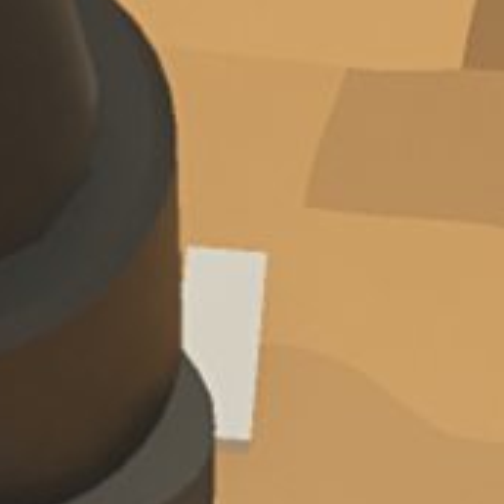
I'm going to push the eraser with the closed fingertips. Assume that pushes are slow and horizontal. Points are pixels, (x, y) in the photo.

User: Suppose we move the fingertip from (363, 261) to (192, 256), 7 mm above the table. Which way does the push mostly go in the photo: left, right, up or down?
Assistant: left

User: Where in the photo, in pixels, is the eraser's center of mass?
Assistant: (217, 349)

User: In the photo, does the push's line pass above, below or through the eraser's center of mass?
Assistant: Above it

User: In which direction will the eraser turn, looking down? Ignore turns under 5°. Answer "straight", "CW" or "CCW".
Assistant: CCW
